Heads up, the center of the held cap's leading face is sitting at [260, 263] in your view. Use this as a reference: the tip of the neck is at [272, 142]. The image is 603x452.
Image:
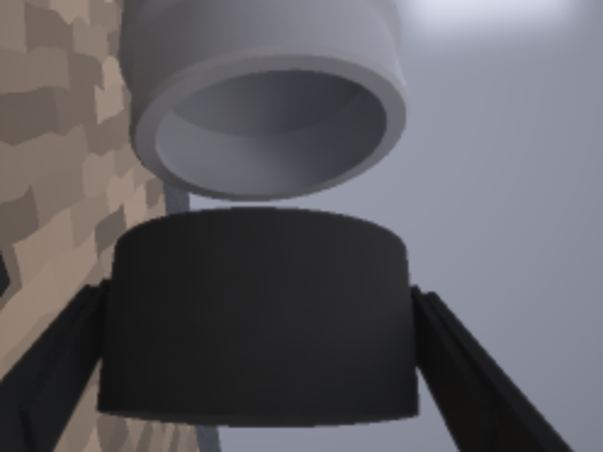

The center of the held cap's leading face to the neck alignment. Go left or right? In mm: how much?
Right, 4.3 mm
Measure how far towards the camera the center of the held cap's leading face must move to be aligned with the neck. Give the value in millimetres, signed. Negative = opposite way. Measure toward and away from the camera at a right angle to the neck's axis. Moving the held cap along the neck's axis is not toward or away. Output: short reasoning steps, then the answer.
Leading end at [260, 263], neck at [272, 142]
Gap along the axis ≈ 13.9 mm
Pushed straight on, it lands at [254, 197]
Its miss has a component of 51.8 px farther from the camera
Scale that way ≈ 2.59 px/mm
Offset = 51.8 / 2.59 = 20.0 mm
So: +20.0
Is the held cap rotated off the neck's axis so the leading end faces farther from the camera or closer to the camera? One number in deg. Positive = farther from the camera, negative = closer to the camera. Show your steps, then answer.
If it were straight, the held cap would be seen about 71° from end-on
It's seen about 72° from end-on
Its tail end leans 72 - 71 = 1° farther from the camera, so its leading end points closer to the camera
So: -1
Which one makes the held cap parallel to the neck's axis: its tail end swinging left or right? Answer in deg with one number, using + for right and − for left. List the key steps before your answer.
Leading end at [260, 263]
20 mm back along its center line: [258, 369]
If it were straight, that would be at [270, 368]
The difference has a component of 11.8 px left
At about 5.85 px/mm, that's 11.8 / 5.85 = 2.0 mm
Its tail end leans asin(2.0 / 20) = 6° that way, so its leading end points right
So: +6
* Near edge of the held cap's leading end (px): [250, 205]
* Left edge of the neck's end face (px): [138, 155]
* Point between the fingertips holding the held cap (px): [259, 312]
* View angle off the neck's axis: 59°
